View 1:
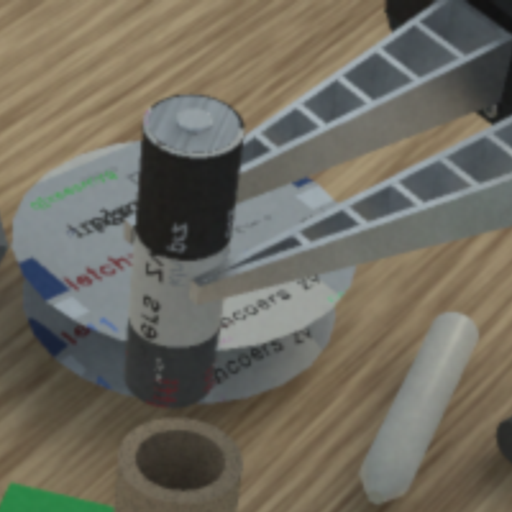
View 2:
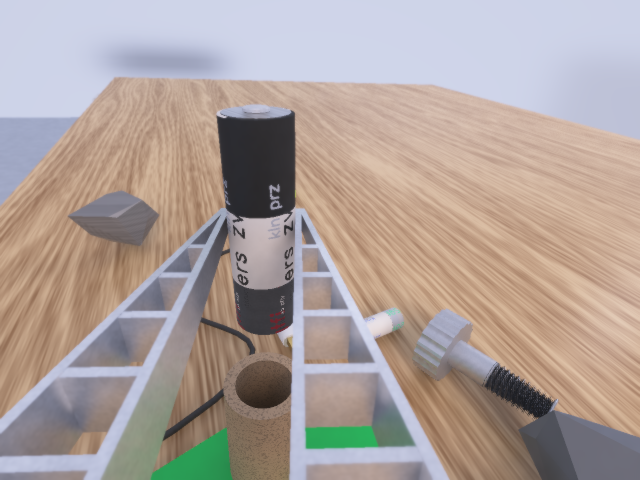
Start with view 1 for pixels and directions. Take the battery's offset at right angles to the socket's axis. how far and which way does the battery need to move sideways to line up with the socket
4.7 mm right
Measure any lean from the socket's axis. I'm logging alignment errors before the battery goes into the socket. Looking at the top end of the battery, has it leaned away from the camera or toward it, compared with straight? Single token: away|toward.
toward
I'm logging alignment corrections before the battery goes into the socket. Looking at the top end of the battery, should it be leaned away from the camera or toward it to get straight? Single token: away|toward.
away
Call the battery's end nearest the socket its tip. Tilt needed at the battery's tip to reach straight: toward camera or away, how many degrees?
Toward, 3°
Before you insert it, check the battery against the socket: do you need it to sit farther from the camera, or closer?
Farther
